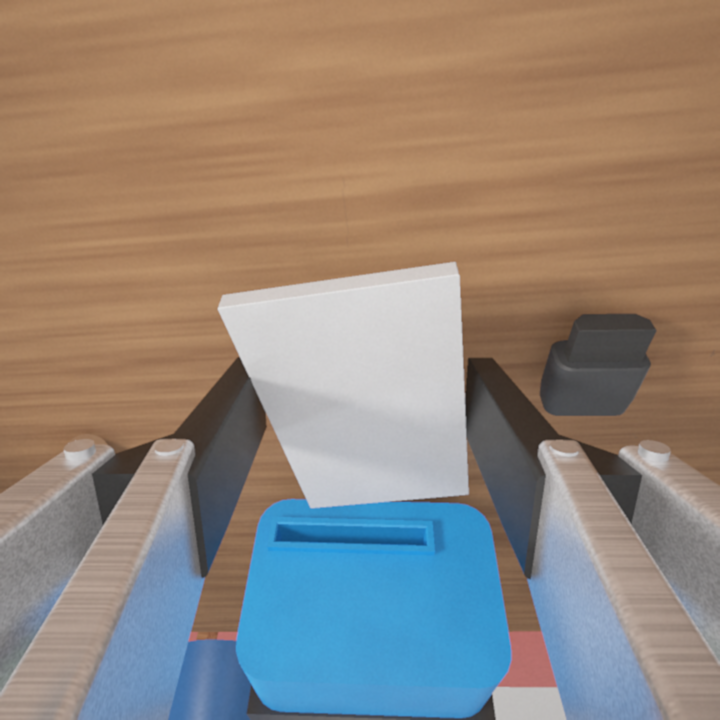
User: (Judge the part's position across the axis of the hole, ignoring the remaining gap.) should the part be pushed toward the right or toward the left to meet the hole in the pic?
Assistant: toward the left
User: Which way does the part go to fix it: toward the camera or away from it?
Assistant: Toward the camera, 3.2 mm.
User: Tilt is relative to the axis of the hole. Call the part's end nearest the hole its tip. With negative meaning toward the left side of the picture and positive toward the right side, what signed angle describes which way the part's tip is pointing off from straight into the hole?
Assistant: +10°
